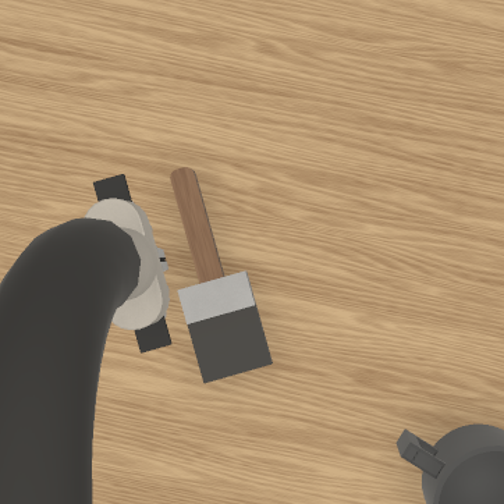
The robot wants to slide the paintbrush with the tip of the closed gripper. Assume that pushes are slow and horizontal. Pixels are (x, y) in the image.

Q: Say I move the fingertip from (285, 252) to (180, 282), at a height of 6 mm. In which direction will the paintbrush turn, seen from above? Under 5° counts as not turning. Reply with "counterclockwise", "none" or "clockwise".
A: counterclockwise
